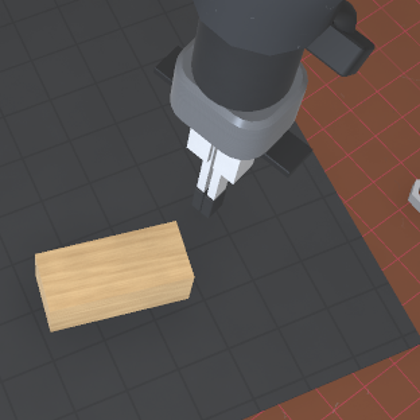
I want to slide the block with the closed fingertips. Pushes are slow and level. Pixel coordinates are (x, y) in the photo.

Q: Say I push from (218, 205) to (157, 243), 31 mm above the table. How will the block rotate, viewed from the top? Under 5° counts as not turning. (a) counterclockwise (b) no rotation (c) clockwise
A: b
